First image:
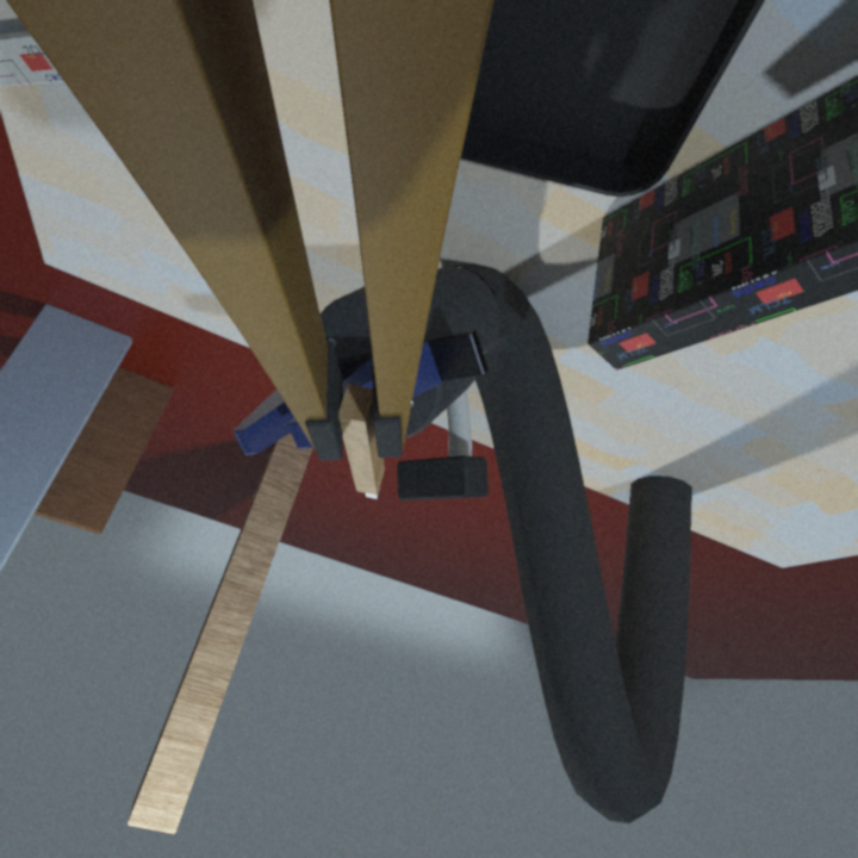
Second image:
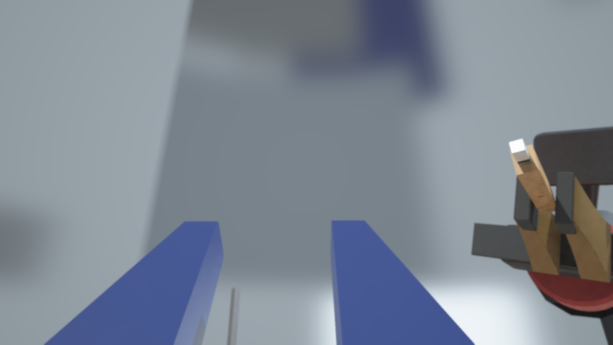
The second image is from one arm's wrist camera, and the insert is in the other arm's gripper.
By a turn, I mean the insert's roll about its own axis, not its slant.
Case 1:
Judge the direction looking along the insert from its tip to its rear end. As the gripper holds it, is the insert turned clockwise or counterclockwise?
counterclockwise

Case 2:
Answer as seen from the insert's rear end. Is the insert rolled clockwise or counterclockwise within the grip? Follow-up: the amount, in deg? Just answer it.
clockwise, 16.4°

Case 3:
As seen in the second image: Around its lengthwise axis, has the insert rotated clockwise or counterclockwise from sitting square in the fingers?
counterclockwise

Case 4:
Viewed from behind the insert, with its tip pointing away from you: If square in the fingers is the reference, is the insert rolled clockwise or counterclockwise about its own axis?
clockwise
